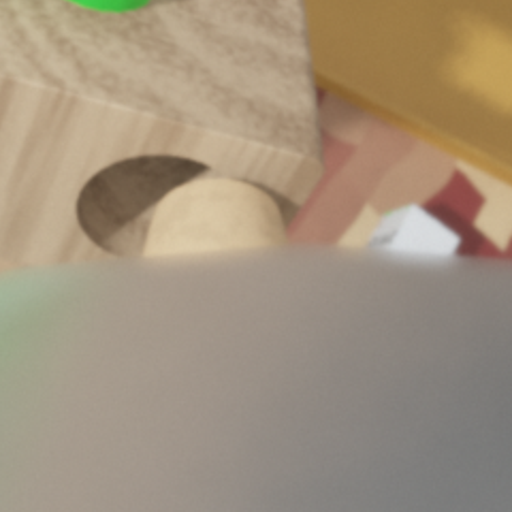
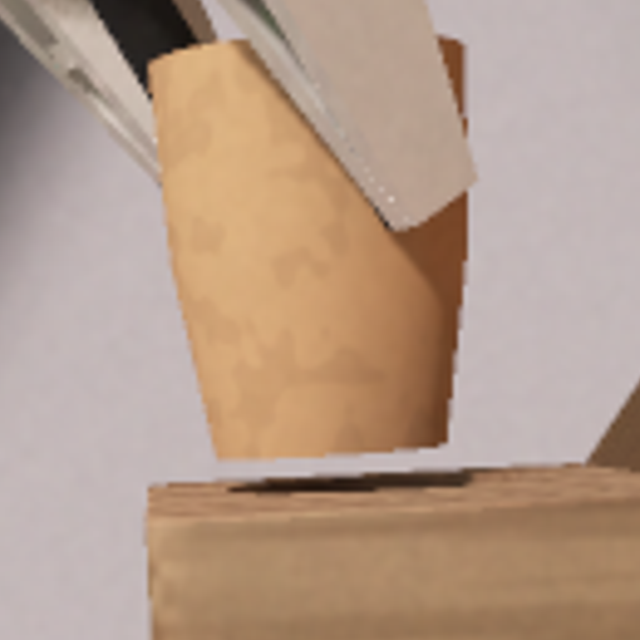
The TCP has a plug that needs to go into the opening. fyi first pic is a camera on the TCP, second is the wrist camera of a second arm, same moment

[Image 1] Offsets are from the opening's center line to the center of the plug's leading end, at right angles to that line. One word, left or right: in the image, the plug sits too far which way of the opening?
right
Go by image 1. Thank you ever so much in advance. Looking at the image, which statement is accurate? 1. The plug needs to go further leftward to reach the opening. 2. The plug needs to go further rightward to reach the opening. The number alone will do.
1
